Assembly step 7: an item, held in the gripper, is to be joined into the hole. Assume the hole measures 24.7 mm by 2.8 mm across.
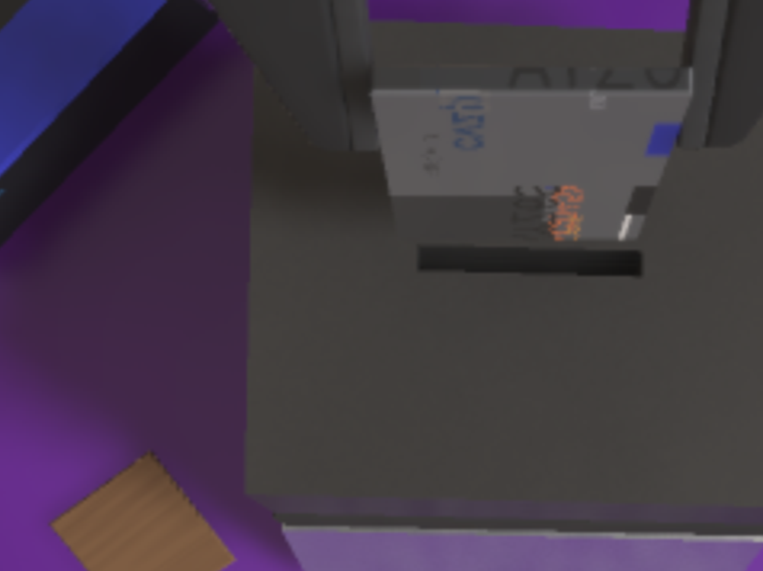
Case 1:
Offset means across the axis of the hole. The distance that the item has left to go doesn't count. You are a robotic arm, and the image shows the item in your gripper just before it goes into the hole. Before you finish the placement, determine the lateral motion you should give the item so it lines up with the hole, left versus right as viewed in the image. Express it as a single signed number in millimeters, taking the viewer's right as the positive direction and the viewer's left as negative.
+1.5 mm

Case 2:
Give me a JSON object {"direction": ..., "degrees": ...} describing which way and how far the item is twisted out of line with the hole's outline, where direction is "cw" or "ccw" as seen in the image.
{"direction": "ccw", "degrees": 2}

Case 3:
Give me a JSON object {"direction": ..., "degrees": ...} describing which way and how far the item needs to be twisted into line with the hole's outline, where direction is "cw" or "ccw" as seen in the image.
{"direction": "cw", "degrees": 2}
